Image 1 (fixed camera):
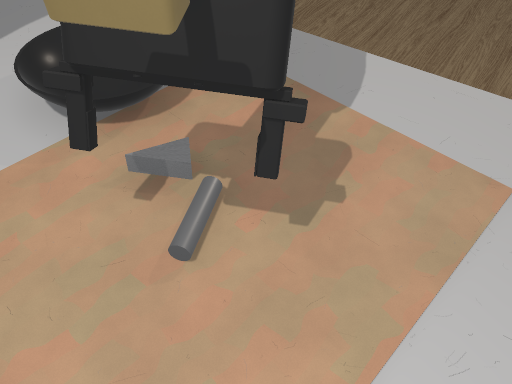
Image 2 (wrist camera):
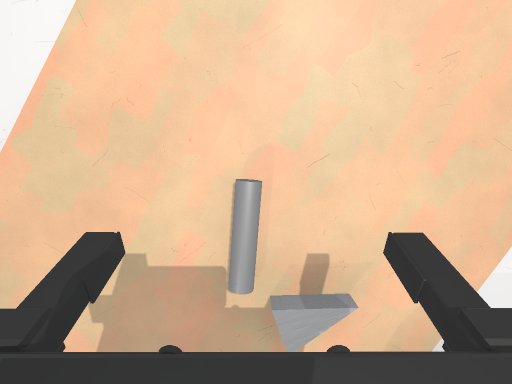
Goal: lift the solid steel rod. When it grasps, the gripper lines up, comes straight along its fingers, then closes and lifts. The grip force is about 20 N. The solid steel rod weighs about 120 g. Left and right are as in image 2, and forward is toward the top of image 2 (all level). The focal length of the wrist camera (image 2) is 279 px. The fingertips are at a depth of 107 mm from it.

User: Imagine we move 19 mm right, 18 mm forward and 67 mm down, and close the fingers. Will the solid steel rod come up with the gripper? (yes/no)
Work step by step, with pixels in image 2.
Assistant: Open fingertips: (204, 179) and (368, 180)
Their height above the table: 9 mm
Way in: clear.
The fingers overlap it by 10 mm from their tips.
They meet a corner or a slope.
That's too steep for friction to hold.
Answer: no
